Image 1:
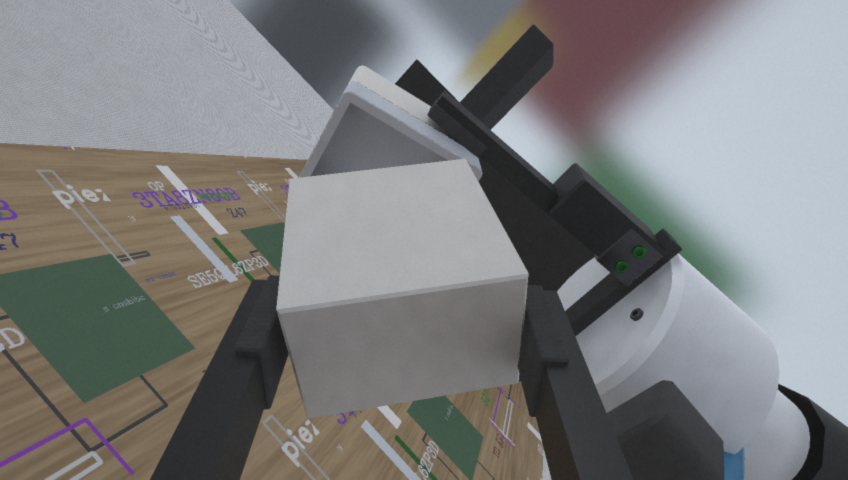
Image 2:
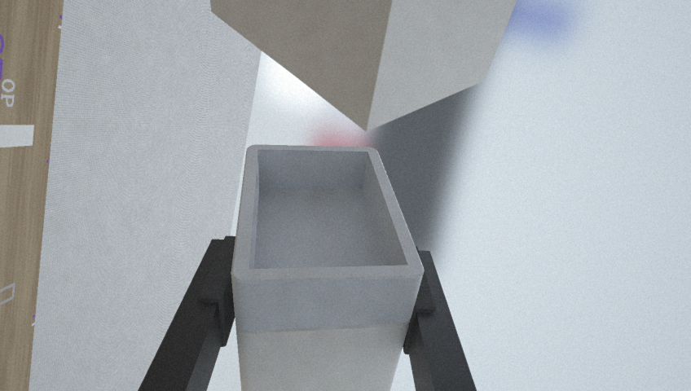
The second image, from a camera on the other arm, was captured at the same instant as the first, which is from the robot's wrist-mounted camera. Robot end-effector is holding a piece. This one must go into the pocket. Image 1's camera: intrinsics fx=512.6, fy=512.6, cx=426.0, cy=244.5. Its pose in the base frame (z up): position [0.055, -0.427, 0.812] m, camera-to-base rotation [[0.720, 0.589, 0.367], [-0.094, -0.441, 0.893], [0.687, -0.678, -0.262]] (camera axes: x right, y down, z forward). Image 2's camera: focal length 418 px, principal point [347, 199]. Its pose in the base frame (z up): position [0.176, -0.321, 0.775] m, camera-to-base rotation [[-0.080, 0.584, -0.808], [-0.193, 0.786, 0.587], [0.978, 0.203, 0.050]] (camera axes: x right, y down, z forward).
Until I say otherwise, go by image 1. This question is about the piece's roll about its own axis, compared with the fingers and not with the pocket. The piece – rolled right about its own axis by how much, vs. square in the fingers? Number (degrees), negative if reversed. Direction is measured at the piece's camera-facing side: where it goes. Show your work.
Across its leading end, its midline runs from [302, 227] to [462, 207]
Square in the fingers, that would run from [301, 220] to [462, 213]
So it's rolled about 6° left
Answer: -6
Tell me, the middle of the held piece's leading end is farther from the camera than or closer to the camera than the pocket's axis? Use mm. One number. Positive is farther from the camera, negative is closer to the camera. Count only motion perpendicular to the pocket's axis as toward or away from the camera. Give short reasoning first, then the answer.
Image 1: leading end at [384, 217], pocket at [390, 177]
Image 2: leading end at [342, 48], pocket at [321, 197]
Let g be the gap along the axis, d the offset away from image 1's camera, and s the offset to the right in image 1
s ≈ -0.1 mm
In image 1 it looks 10.9 mm out along the axis: 0.38 g + 0.92 d = 10.9
In image 2 it looks 29.1 mm out along the axis: 0.82 g - 0.28 d - 0.5 s = 29.1
Solving: g = 34.6 mm, d = -2.4 mm
Answer: -2.4
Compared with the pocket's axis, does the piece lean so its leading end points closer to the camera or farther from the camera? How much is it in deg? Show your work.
Leading end at [384, 217]
50 mm back along its center line: [410, 348]
If it were straight, that would be at [368, 334]
The difference has a component of 11.9 px farther from the camera
At about 4.02 px/mm, that's 11.9 / 4.02 = 3.0 mm
Its tail end leans asin(3.0 / 50) = 3° that way, so its leading end points closer to the camera
Answer: 3° closer
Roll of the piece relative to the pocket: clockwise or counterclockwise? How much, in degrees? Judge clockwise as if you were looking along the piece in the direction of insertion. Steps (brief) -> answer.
Across its leading end, its midline runs from [302, 227] to [462, 207]
Matched to the pocket, that would run from [309, 184] to [449, 245]
So it's rolled about 35° counterclockwise
Answer: 35° counterclockwise
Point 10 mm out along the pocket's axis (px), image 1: [388, 189]
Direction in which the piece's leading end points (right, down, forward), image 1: [-0.17, -0.56, 0.81]
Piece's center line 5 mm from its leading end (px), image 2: [346, 22]
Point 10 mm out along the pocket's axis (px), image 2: [323, 161]
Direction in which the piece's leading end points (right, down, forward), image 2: [-0.13, 0.70, 0.71]
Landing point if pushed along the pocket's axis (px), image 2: [329, 195]
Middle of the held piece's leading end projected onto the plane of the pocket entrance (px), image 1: [390, 171]
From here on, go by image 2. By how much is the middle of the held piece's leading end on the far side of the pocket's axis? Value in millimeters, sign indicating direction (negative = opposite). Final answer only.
1.3
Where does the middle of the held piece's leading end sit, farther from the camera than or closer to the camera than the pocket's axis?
Farther
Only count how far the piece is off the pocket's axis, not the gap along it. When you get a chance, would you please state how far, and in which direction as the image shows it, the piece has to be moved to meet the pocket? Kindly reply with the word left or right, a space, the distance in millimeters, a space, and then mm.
left 2.1 mm
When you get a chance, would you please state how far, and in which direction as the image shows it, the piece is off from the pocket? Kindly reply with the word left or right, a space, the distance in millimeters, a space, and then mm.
right 2.1 mm
